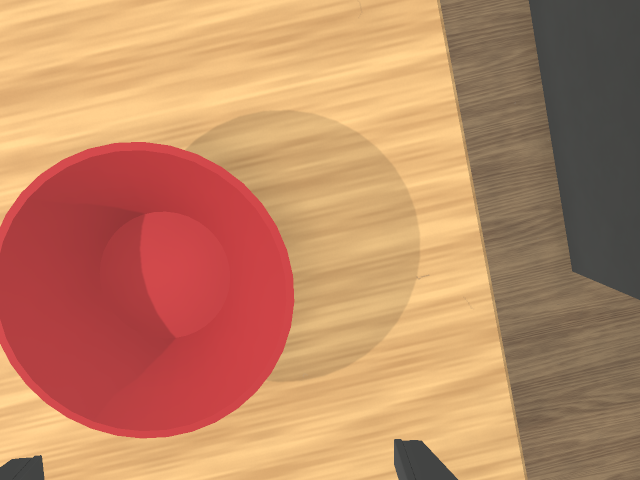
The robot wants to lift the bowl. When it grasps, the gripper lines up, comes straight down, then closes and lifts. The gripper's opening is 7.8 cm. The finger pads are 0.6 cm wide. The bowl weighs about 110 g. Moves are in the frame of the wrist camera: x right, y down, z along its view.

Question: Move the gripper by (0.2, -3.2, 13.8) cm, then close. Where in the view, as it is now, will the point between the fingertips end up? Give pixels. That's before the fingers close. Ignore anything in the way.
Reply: (276, 276)

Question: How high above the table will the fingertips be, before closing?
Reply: 2.6 cm

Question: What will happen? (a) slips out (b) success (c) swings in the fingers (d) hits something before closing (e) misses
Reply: c

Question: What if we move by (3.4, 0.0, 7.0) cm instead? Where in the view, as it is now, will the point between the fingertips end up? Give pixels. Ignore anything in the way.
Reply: (353, 381)

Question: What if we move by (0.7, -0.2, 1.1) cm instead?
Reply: (255, 432)
